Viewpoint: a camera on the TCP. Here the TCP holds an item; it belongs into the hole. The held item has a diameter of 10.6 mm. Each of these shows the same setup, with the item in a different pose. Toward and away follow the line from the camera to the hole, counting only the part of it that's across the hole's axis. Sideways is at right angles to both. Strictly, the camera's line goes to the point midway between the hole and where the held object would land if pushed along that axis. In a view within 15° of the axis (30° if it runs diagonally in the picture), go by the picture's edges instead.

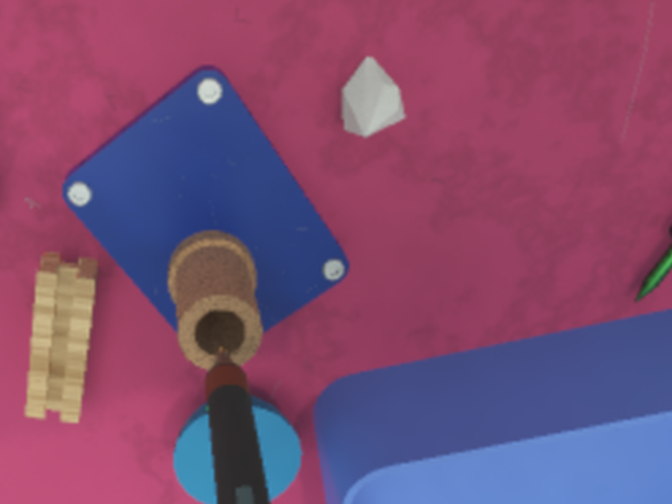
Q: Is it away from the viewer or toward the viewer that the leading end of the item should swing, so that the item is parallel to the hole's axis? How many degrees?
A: 0.0°

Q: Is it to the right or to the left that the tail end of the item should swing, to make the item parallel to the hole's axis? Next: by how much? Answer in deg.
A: 0.0°

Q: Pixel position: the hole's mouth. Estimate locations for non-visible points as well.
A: (220, 334)

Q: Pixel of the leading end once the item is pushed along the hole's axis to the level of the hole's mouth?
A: (219, 338)

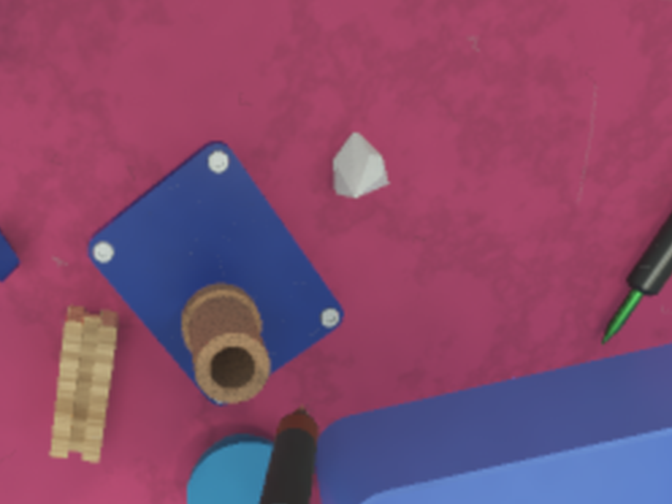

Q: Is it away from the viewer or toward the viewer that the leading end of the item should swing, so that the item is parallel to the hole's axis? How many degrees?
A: 8.5° toward

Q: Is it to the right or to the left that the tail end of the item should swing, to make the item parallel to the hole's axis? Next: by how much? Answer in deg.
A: 12.0° right

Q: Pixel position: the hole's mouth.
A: (232, 369)

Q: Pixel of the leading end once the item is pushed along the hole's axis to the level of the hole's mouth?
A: (286, 368)

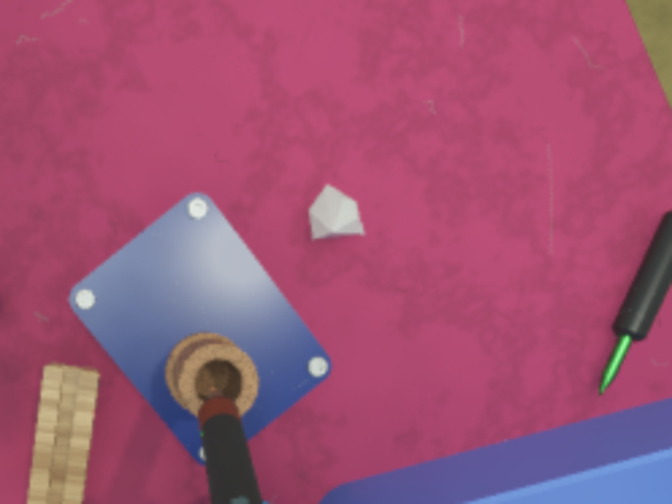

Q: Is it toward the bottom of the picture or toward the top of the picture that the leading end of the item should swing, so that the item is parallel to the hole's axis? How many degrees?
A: 17.9° down

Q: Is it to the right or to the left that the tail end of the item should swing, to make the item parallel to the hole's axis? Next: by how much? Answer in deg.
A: 0.9° right

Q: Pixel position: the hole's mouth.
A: (219, 383)

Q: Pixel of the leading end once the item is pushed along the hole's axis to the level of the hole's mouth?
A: (208, 384)

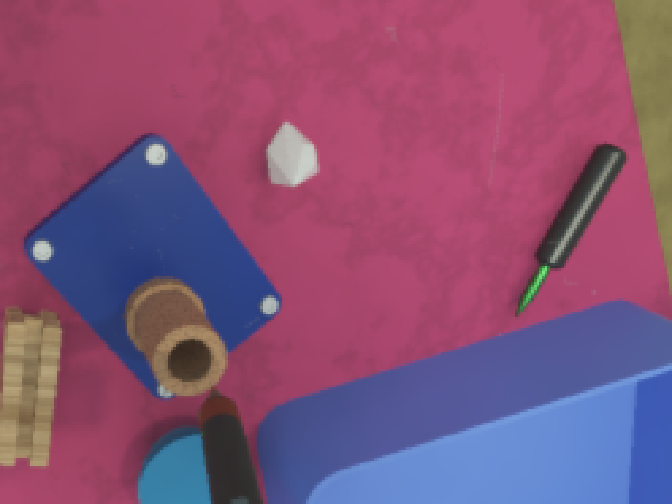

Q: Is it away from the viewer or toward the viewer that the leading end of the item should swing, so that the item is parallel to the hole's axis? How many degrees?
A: 5.8° toward

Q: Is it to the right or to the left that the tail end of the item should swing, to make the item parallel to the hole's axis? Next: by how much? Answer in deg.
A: 8.0° right

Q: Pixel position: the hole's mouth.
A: (190, 361)

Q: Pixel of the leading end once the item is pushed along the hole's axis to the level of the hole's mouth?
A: (190, 352)

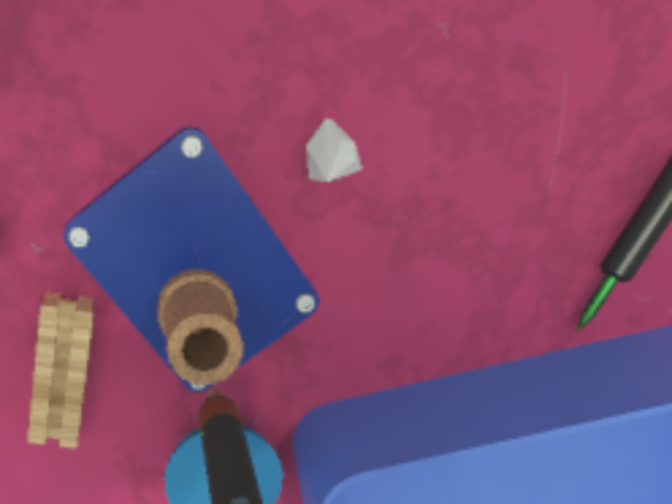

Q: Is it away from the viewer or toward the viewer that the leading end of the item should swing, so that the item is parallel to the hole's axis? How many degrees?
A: 0.0°

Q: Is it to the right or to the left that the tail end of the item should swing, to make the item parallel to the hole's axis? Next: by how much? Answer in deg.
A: 0.0°

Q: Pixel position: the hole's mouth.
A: (205, 350)

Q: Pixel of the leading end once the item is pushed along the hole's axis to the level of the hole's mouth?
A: (205, 350)

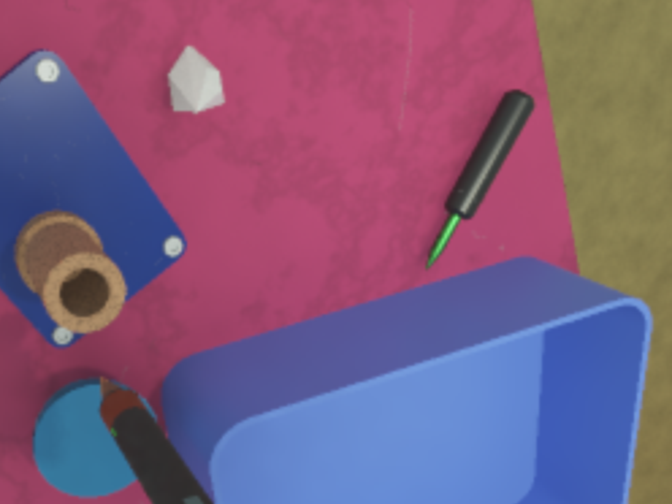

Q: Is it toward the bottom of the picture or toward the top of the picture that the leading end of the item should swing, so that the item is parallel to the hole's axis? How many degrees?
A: 1.7° down

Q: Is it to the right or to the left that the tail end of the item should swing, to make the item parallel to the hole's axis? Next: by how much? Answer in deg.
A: 2.2° left

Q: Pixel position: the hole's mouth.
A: (85, 294)

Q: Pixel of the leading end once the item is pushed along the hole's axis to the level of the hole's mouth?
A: (83, 347)

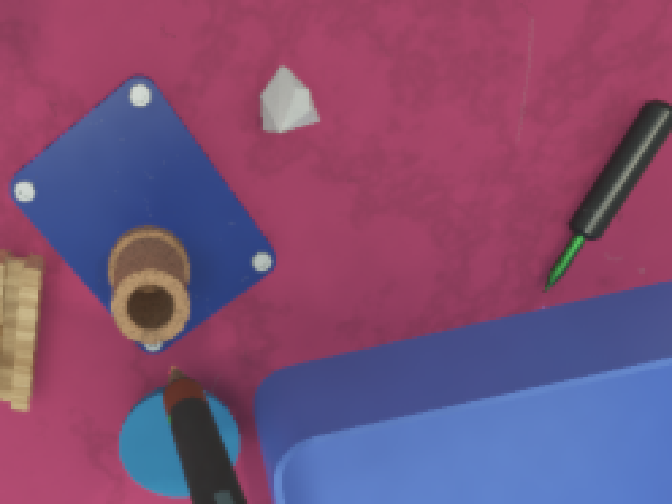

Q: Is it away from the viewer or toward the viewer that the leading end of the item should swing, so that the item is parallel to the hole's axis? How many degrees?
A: 2.7° away

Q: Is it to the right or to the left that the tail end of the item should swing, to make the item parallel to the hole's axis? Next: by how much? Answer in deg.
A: 6.3° left

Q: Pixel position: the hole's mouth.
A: (150, 308)

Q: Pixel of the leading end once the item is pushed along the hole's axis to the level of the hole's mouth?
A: (169, 327)

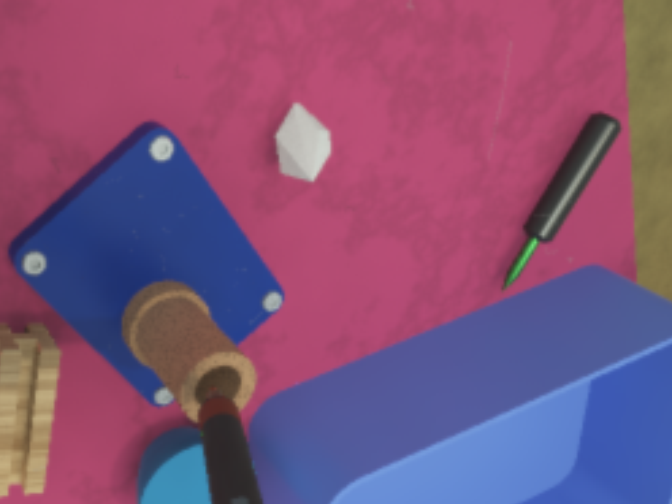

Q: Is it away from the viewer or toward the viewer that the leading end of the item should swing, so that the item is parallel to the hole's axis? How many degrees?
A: 19.2° toward

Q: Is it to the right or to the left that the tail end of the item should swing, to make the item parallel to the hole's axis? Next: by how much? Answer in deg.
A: 10.8° right

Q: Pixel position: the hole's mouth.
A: (219, 389)

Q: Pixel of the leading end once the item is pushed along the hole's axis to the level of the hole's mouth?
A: (211, 386)
